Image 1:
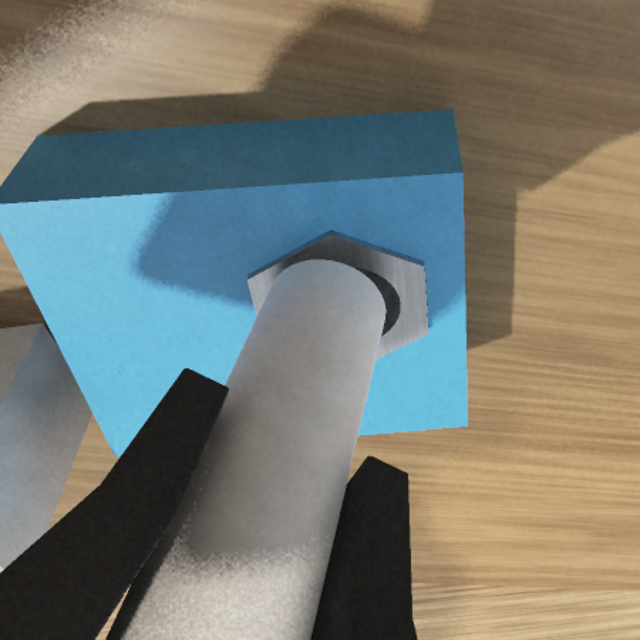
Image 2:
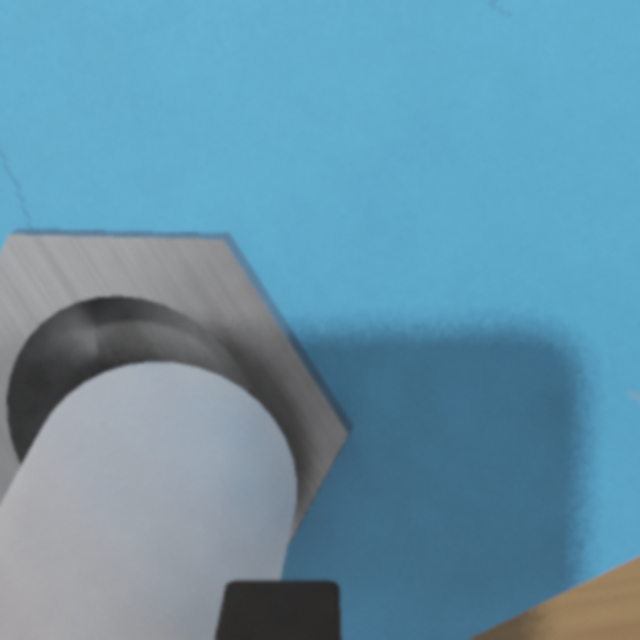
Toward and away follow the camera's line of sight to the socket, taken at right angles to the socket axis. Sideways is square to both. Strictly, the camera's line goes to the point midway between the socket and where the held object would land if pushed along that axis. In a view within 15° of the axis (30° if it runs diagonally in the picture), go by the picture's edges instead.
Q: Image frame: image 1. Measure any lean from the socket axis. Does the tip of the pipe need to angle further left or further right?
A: Further left
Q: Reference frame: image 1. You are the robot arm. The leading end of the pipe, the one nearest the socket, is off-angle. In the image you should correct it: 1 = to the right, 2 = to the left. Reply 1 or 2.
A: 2
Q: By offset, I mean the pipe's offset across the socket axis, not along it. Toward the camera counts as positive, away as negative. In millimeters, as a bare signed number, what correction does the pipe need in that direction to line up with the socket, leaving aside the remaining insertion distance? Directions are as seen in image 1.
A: -4.8
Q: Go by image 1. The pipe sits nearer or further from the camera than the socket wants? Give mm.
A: Nearer, 4.8 mm.
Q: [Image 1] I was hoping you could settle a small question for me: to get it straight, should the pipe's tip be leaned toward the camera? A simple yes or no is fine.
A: Yes
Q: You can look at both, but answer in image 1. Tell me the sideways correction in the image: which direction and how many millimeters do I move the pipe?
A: Right, 2.9 mm
